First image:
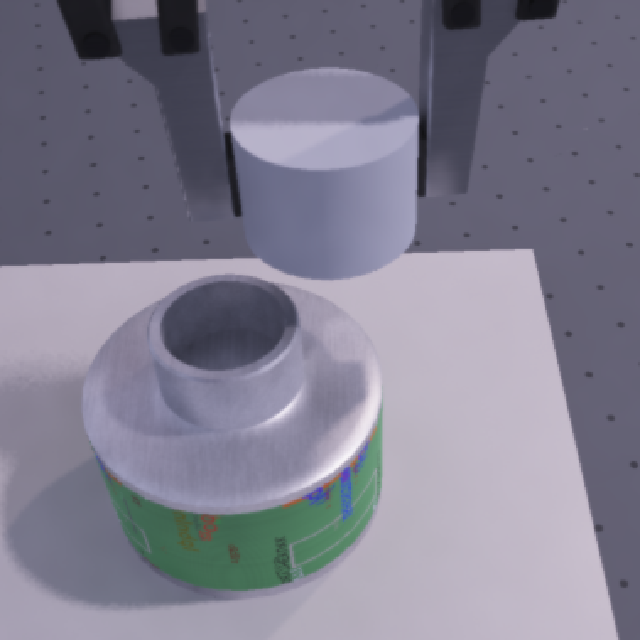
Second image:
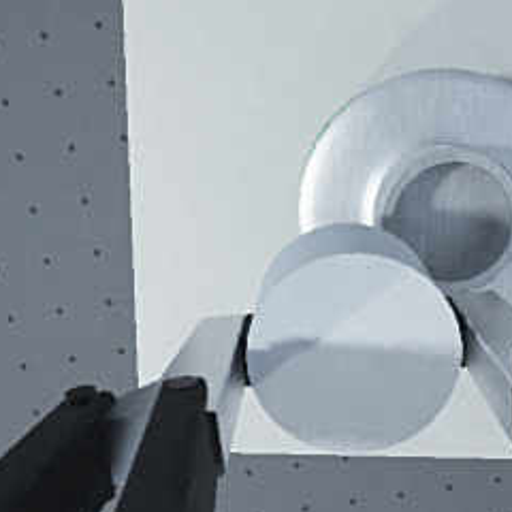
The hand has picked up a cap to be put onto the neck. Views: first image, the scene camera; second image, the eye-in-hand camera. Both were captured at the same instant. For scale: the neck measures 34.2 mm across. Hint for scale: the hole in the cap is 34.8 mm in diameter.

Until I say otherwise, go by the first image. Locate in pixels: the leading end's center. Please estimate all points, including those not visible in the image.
[330, 225]
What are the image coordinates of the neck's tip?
[223, 324]
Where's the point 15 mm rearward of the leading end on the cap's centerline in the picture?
[327, 168]
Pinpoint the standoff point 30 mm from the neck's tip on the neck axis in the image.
[205, 218]
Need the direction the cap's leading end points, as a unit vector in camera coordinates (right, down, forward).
[0.01, 0.66, 0.75]
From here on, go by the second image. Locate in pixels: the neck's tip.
[452, 223]
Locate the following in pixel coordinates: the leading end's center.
[345, 309]
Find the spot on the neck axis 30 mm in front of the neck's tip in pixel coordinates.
[485, 245]
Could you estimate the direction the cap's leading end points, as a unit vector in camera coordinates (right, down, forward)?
[0.01, -0.27, 0.96]
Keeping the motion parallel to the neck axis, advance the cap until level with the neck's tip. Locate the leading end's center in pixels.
[343, 295]
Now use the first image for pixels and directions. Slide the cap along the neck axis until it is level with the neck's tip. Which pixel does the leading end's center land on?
[332, 267]
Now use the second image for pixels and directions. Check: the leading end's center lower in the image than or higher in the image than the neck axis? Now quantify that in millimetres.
17.2 mm lower
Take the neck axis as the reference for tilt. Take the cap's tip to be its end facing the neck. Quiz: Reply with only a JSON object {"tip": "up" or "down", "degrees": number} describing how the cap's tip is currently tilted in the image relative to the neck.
{"tip": "up", "degrees": 3}
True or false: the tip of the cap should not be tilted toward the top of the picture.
True
